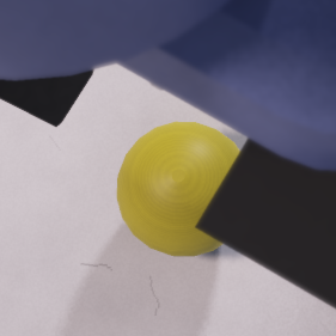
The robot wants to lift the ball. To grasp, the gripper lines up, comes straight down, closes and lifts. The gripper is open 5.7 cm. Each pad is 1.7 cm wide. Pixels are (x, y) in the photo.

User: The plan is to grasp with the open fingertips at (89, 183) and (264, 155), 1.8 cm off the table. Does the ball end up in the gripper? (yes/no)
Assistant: yes
